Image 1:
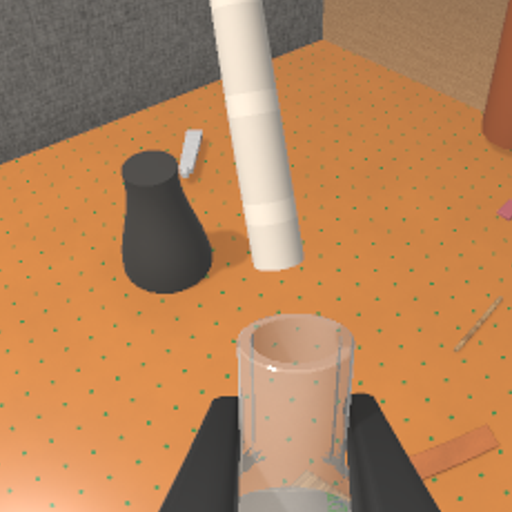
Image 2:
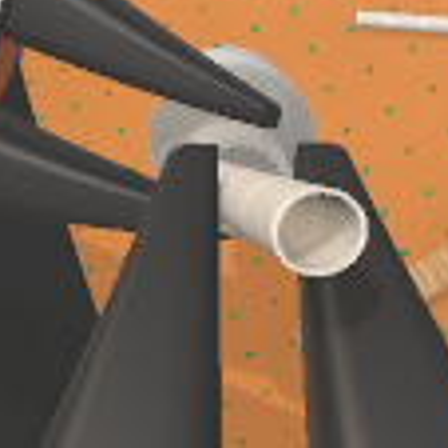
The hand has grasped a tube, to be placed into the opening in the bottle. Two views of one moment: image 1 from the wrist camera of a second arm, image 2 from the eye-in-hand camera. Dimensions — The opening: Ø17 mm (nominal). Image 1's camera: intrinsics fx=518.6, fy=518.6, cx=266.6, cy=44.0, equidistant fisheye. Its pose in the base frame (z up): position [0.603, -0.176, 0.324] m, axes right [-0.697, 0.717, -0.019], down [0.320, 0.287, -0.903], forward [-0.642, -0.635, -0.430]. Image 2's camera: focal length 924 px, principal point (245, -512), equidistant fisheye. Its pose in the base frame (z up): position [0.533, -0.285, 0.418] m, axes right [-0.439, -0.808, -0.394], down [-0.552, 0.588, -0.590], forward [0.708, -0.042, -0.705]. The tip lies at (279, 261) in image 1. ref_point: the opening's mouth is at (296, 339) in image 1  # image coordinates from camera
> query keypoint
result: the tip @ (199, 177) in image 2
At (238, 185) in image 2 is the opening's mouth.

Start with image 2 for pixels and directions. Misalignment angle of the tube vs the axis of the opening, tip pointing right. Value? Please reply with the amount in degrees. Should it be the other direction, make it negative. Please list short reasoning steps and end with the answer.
Tip at (199, 177)
50 mm back along its center line: (242, 197)
If it were straight, that would be at (193, 246)
The difference has a component of 49.0 px right
At about 8.11 px/mm, that's 49.0 / 8.11 = 6.0 mm
Its rear end leans asin(6.0 / 50) = 7° that way, so its tip points left
Answer: -7
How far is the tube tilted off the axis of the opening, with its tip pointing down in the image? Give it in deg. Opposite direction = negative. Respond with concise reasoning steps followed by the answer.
Tip at (199, 177)
50 mm back along its center line: (242, 197)
If it were straight, that would be at (193, 246)
The difference has a component of 47.9 px up in the image
At about 7.15 px/mm, that's 47.9 / 7.15 = 6.7 mm
Its rear end leans asin(6.7 / 50) = 8° that way, so its tip points down in the image
Answer: 8
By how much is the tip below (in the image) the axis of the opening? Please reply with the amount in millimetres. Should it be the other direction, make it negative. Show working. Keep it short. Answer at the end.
Tip at (199, 177), opening at (238, 185)
Gap along the axis ≈ 20.1 mm
Pushed straight in, it lands at (200, 158)
Its miss has a component of 26.5 px up in the image
Scale that way ≈ 4.67 px/mm
Offset = 26.5 / 4.67 = 5.7 mm
Answer: -5.7
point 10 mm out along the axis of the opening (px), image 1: (297, 293)
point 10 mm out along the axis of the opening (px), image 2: (239, 195)
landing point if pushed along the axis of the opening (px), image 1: (278, 364)
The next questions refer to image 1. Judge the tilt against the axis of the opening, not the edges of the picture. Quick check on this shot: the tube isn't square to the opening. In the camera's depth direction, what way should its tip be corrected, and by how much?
Away from the camera, 4°
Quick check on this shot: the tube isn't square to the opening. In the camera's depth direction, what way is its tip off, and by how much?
Toward the camera, 4°
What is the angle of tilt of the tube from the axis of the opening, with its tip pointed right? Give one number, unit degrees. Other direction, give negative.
9
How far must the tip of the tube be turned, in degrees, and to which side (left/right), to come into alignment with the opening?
9 degrees, left
